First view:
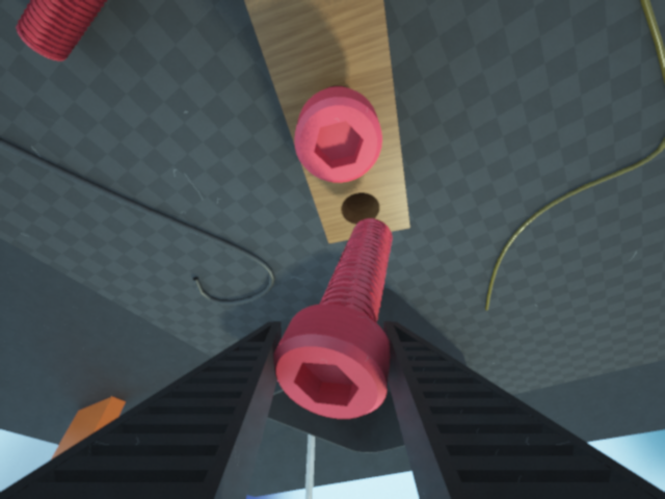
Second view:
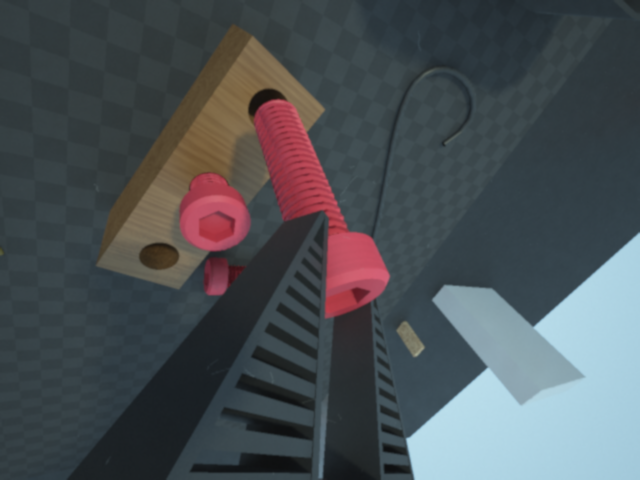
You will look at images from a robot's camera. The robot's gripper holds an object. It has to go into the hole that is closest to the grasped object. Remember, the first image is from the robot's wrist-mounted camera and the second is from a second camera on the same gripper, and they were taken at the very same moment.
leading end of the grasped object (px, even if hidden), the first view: (372, 236)
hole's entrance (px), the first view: (360, 209)
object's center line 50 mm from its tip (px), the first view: (351, 300)
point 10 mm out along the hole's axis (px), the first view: (361, 220)
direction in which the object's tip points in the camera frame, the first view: [0.25, -0.49, 0.84]
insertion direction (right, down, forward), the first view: [0.00, -0.67, 0.75]
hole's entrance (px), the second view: (269, 111)
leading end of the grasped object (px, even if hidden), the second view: (276, 119)
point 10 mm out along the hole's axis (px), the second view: (274, 117)
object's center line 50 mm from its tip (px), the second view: (308, 209)
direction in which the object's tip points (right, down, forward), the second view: [-0.30, -0.82, 0.49]
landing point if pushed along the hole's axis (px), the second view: (264, 104)
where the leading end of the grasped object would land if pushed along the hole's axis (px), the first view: (368, 208)

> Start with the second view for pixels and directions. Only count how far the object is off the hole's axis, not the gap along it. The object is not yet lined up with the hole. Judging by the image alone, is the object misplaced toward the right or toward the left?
Toward the left

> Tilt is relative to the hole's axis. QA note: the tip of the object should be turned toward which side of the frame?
Left

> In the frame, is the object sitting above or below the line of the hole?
Above

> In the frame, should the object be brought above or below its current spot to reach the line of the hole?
Below

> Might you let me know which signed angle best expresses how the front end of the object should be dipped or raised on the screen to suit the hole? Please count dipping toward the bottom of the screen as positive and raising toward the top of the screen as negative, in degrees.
+18°

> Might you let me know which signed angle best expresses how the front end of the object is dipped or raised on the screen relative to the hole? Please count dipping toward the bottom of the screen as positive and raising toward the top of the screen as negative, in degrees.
-18°

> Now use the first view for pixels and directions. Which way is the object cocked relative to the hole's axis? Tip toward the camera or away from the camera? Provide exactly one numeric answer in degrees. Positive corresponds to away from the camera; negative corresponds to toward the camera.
14

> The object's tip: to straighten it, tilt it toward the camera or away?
Toward, by 14°.
